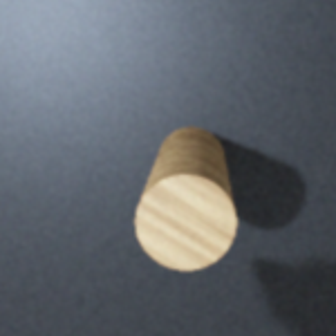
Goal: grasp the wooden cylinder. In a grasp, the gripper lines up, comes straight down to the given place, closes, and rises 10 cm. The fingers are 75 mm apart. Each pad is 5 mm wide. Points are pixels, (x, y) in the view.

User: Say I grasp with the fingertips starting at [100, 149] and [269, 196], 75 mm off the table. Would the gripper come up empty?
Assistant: No
